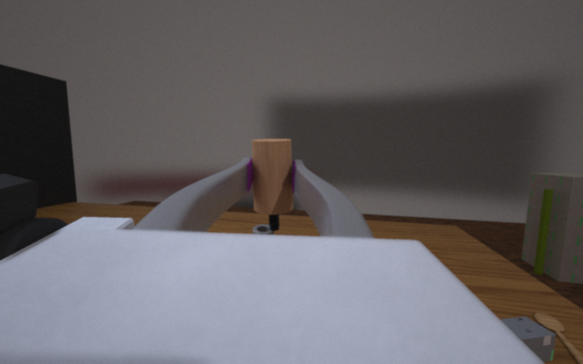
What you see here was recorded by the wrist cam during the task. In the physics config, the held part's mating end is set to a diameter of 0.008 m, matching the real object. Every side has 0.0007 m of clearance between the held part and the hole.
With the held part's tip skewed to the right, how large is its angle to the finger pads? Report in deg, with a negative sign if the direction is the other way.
4

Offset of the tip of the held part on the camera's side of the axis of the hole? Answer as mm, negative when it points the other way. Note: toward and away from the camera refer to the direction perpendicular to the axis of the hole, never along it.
1.0

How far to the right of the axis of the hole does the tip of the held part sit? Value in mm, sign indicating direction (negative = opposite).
8.0

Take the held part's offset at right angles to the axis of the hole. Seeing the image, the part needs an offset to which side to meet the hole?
The left

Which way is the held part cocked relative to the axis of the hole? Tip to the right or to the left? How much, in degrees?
4° right

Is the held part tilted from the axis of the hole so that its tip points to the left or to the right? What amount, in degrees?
4° right

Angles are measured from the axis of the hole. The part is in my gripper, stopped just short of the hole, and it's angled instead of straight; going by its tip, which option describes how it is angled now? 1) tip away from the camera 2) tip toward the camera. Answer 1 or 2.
2
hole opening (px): x=263, y=228
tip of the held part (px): x=274, y=229
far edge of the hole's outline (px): x=263, y=225
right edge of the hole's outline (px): x=269, y=228
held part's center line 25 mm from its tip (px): x=273, y=196
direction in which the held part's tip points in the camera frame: [0.01, 0.97, 0.23]

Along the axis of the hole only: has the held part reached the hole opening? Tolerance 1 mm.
yes
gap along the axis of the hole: 0.5 mm
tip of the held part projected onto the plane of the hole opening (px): x=274, y=229
